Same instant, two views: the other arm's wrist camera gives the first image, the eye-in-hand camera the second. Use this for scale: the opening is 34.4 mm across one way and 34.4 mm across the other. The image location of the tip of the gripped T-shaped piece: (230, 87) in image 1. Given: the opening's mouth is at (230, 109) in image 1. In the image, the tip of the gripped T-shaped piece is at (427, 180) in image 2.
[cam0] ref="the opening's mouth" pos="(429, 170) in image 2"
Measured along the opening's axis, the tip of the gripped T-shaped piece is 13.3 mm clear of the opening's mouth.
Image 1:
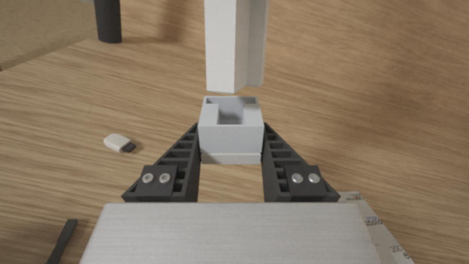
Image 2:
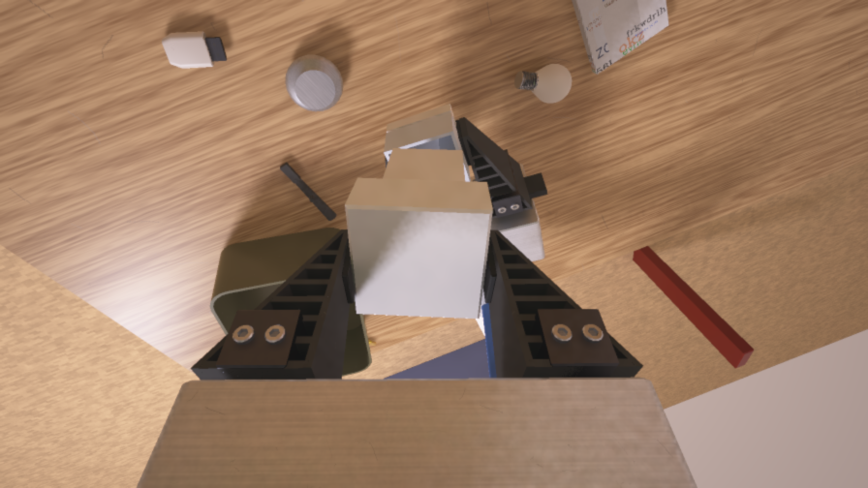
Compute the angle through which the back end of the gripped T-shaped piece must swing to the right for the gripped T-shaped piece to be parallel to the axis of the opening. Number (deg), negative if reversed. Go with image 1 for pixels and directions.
-1

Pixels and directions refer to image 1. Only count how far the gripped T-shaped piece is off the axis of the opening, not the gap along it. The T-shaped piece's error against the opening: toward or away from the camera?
Away

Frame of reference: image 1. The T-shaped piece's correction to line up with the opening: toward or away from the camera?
Toward

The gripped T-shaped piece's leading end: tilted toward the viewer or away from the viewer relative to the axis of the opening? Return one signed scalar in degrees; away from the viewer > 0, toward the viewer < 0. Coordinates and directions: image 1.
-13

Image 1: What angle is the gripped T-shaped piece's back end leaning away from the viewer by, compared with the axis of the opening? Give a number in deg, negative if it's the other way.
13

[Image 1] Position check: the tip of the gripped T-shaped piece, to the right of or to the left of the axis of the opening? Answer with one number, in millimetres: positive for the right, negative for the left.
0

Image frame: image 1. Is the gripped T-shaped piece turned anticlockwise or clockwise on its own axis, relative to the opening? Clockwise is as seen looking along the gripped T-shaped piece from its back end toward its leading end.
Clockwise

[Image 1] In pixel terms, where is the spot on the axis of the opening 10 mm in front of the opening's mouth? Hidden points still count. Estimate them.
(230, 95)

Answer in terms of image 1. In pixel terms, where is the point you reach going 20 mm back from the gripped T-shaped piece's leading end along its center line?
(231, 53)

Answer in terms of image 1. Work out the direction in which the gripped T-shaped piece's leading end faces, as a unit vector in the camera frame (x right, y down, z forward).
[-0.02, 0.92, 0.39]

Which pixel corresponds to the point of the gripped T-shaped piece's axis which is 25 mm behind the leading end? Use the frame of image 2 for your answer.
(424, 202)

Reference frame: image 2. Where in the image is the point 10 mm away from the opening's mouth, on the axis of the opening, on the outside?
(429, 181)

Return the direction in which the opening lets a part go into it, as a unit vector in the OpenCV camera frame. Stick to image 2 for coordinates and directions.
[-0.01, -0.71, 0.71]

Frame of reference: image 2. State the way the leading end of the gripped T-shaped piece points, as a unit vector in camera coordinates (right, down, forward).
[0.04, -0.54, 0.84]

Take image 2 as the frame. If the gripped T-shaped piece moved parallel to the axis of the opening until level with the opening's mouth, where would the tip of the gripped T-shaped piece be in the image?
(426, 165)

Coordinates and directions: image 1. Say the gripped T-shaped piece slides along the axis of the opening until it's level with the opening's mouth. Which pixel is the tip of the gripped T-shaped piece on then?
(230, 106)

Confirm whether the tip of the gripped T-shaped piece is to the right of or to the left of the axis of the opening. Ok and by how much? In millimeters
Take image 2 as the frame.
Left, 1 mm

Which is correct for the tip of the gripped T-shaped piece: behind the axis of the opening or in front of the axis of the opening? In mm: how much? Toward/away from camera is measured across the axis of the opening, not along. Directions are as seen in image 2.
In front, 4 mm

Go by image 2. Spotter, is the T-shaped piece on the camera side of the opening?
Yes
